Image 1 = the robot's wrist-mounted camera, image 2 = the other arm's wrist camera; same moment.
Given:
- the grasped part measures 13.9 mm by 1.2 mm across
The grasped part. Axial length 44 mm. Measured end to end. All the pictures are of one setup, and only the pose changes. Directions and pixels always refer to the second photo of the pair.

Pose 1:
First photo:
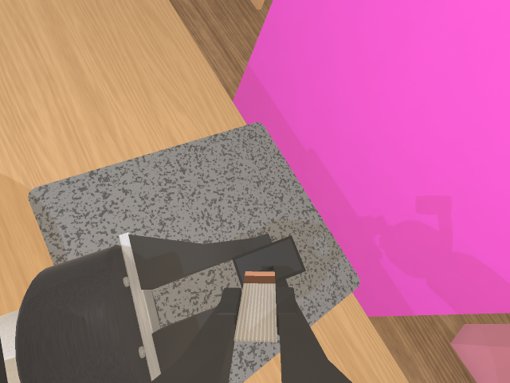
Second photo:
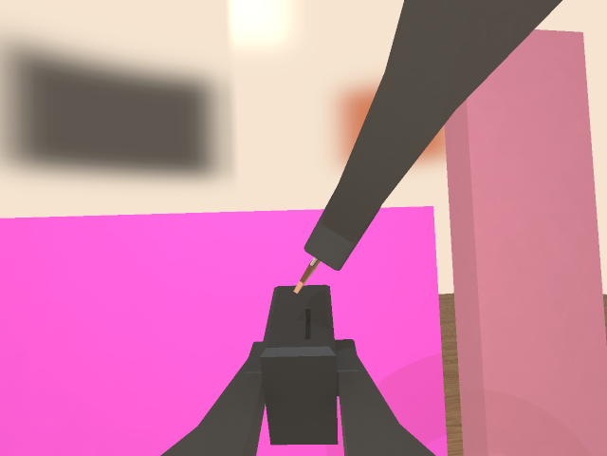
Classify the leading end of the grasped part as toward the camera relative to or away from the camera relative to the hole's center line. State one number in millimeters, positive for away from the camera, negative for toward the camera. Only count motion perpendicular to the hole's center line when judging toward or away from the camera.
-0.1

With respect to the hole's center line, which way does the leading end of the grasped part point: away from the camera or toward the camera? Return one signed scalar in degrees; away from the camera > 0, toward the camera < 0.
14

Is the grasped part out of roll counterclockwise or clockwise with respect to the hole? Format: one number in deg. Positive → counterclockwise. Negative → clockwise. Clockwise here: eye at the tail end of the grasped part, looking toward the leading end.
-21

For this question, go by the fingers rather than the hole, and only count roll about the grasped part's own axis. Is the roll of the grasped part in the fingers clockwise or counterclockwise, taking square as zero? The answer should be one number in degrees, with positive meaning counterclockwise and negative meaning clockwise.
-2
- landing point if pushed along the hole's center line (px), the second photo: [308, 322]

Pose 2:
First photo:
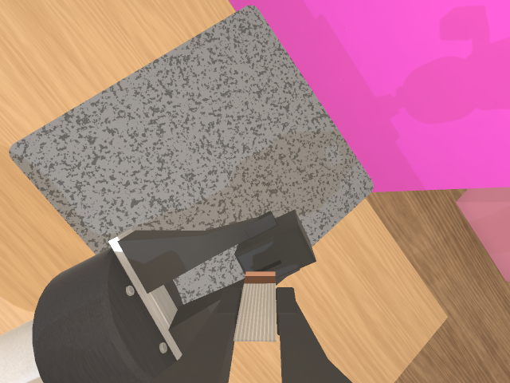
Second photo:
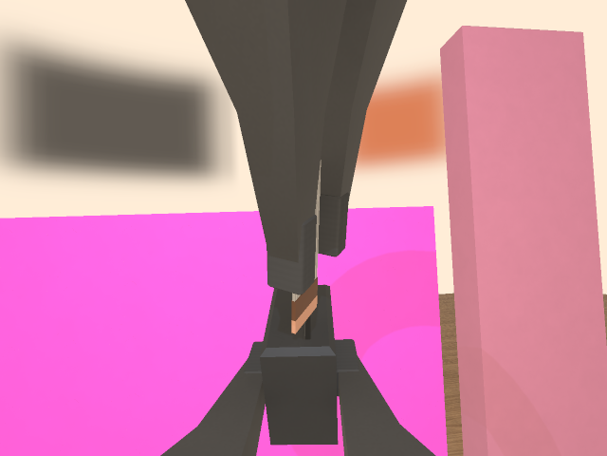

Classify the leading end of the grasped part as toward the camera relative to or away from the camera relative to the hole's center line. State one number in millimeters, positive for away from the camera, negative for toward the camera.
-3.0

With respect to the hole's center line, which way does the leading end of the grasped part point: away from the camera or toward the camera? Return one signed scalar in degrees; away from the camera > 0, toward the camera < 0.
1

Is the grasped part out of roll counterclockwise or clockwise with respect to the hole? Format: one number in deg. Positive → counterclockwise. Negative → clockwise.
-25

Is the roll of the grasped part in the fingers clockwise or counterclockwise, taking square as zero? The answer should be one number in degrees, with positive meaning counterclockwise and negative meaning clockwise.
0
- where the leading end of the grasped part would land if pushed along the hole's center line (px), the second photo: [305, 329]

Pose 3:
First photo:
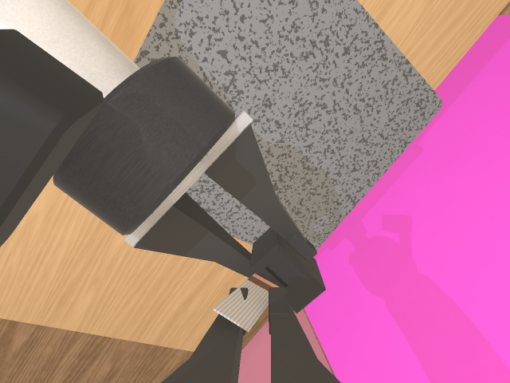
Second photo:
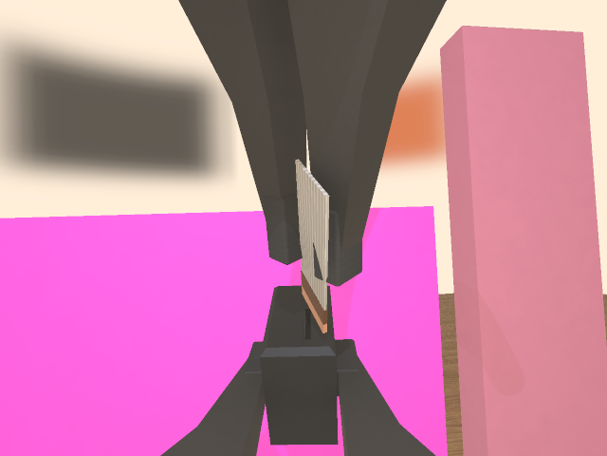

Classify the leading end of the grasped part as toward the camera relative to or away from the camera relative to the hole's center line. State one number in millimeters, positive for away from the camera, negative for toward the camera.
-4.6

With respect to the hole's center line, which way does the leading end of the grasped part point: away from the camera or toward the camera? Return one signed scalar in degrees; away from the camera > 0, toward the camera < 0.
20

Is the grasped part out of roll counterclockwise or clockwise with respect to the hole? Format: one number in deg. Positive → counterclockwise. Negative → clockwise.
24

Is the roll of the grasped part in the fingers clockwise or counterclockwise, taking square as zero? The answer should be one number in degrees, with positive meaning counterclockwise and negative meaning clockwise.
-25
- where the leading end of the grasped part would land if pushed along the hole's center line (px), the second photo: [314, 332]
